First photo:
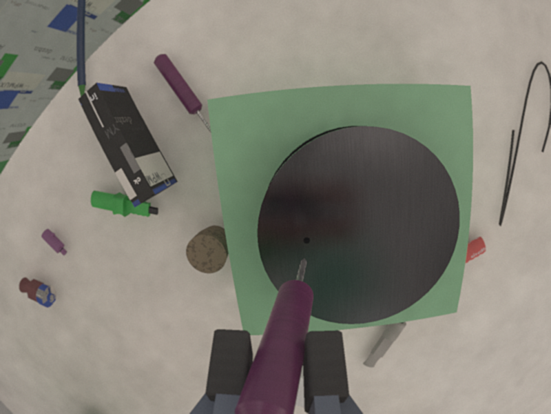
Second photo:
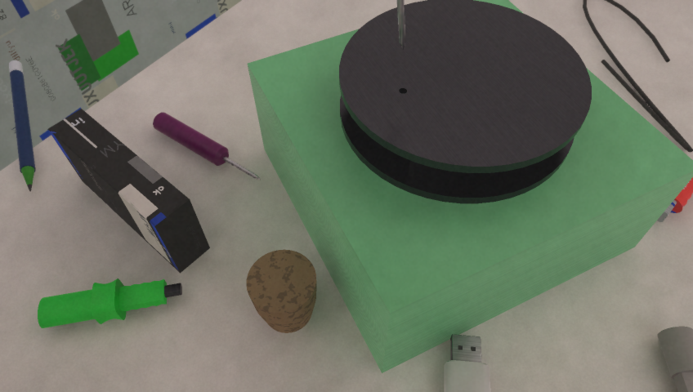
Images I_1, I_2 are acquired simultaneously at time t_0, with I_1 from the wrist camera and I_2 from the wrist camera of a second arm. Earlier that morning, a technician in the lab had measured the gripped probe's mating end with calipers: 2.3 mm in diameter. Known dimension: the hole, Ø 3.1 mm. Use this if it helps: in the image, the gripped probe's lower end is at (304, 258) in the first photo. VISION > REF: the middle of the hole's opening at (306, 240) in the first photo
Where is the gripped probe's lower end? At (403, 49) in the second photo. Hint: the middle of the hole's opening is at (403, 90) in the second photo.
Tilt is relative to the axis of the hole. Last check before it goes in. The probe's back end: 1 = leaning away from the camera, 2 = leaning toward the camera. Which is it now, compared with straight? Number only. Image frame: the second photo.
2
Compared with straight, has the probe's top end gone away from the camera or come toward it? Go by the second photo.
Toward
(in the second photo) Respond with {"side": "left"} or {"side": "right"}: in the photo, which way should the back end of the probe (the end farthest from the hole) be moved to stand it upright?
{"side": "right"}
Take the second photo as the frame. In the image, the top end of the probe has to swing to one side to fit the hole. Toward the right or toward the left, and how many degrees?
Toward the right, 7°
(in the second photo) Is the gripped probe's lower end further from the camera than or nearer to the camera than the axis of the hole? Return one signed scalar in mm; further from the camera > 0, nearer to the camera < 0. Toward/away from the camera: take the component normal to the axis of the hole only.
-1
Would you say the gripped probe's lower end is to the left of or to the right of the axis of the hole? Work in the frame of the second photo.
left
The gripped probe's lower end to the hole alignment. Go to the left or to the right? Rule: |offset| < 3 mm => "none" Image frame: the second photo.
none
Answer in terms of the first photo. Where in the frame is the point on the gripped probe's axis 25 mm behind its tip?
(296, 290)
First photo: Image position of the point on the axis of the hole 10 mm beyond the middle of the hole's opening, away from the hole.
(307, 249)
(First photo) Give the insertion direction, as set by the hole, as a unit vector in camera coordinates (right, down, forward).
[0.05, -0.27, 0.96]
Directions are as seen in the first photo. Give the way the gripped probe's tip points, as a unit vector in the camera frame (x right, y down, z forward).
[0.18, -0.26, 0.95]
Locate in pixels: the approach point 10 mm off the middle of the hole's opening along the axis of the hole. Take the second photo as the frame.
(405, 70)
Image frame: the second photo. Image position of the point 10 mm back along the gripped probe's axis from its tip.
(401, 26)
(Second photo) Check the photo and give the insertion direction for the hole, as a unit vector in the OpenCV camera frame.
[0.01, 0.59, 0.80]
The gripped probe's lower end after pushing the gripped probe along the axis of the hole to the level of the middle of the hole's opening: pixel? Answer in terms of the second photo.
(399, 91)
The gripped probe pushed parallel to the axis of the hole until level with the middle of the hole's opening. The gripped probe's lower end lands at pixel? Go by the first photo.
(303, 240)
